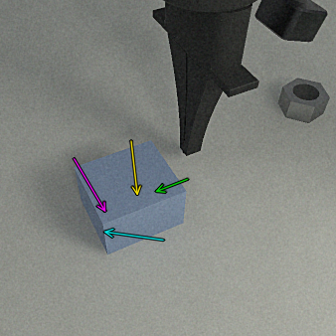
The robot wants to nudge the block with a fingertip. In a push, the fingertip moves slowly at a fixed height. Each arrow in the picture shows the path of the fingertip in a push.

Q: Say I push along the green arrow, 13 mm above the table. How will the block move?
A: It slides along with almost no turn.
